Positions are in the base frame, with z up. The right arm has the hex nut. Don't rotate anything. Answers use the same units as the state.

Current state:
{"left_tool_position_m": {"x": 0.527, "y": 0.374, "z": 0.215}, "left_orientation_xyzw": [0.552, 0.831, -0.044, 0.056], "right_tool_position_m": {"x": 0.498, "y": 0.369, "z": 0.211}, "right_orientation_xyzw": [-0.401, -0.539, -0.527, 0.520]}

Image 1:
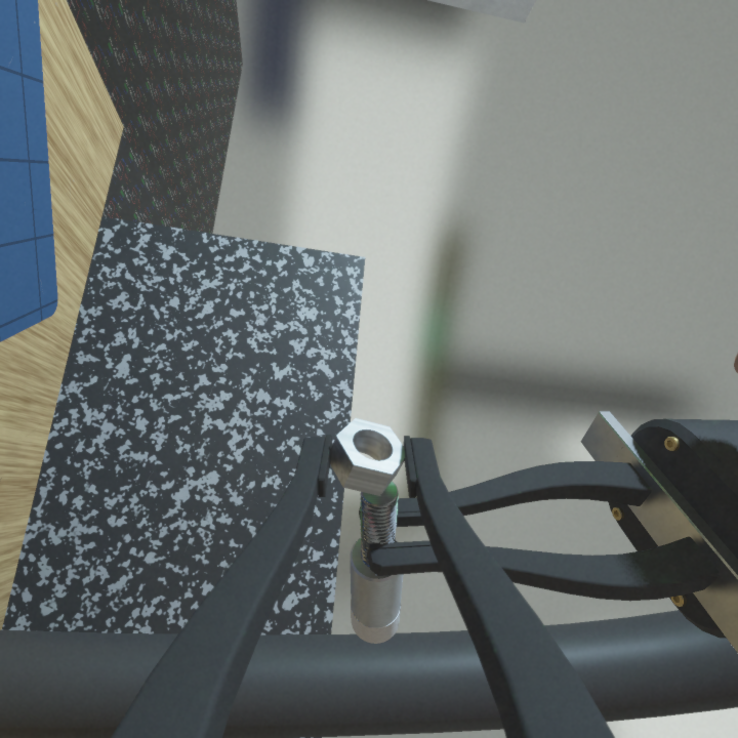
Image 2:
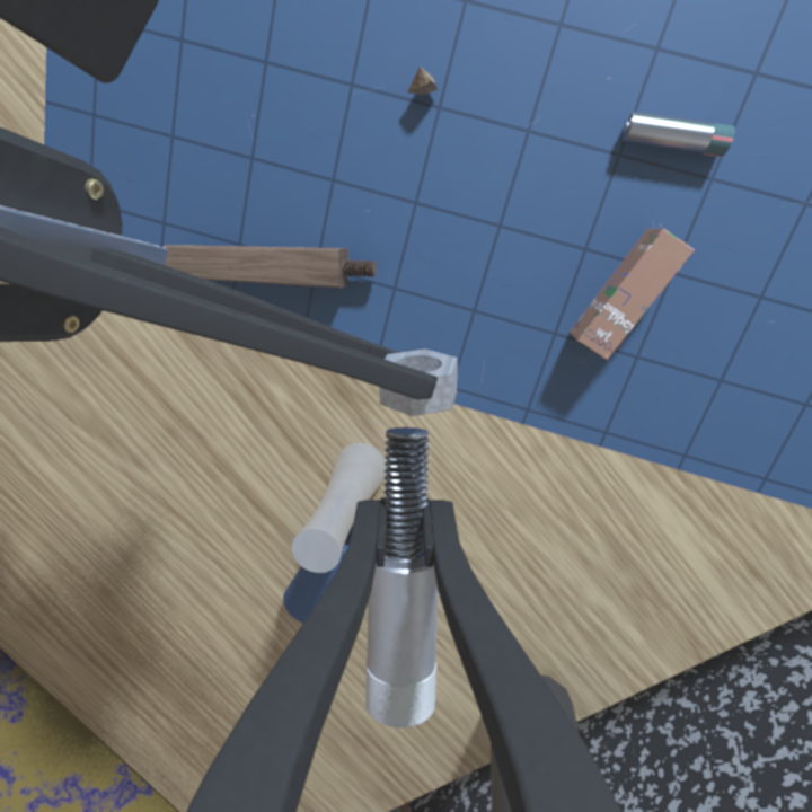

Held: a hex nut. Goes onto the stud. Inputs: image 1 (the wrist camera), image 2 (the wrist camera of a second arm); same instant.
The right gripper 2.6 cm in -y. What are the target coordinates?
{"x": 0.498, "y": 0.343, "z": 0.211}
